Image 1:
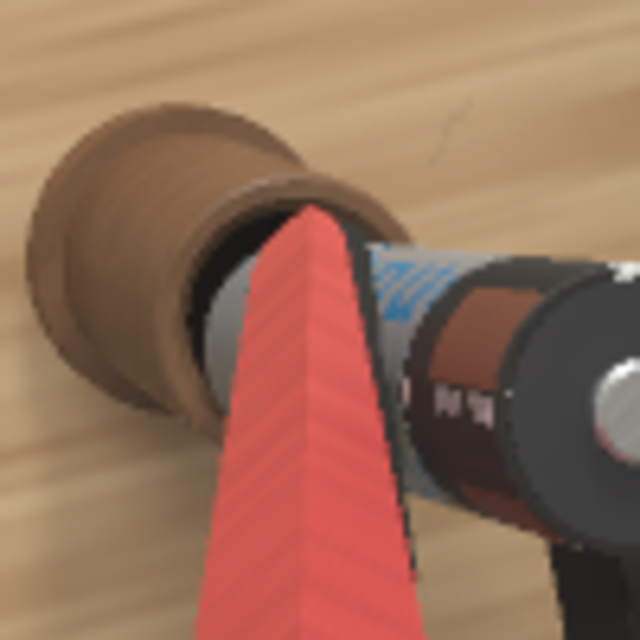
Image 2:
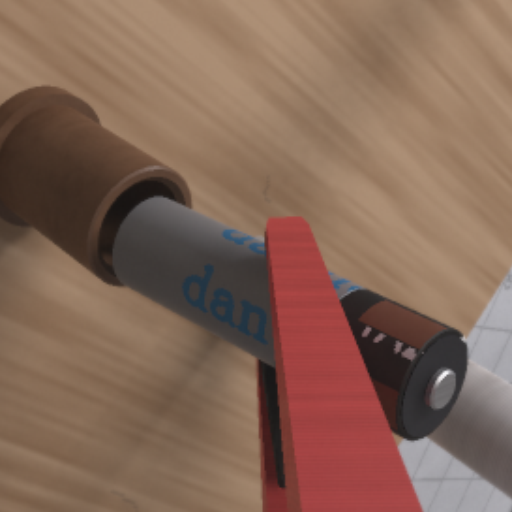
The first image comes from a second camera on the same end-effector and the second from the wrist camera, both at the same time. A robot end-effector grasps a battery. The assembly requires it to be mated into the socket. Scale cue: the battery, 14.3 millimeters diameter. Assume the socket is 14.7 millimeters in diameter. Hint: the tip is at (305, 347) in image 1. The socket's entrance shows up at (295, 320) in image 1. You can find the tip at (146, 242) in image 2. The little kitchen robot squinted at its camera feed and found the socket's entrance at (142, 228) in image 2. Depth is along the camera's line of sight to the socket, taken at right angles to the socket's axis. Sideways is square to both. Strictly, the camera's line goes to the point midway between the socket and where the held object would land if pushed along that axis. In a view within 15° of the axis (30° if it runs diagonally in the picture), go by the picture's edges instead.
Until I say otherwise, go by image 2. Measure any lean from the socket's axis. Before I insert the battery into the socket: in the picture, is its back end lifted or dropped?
Lifted

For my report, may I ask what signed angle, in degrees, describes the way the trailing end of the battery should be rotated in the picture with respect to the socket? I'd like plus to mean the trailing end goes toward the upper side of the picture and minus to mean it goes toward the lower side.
-6°

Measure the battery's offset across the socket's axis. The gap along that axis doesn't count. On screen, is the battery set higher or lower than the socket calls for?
lower

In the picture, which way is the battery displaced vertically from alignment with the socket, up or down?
Down

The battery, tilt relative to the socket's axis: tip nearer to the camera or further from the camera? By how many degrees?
1° nearer

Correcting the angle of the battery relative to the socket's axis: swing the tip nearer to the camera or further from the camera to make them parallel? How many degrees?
1° further

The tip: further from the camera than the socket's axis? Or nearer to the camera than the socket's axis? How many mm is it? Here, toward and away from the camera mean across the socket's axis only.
0 mm
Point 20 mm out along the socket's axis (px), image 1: (399, 376)
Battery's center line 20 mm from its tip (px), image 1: (413, 368)
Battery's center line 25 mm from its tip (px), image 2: (274, 306)
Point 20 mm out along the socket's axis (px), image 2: (230, 289)
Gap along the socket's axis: 3 mm
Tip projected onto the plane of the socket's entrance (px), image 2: (136, 234)
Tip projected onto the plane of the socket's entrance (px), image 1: (294, 340)
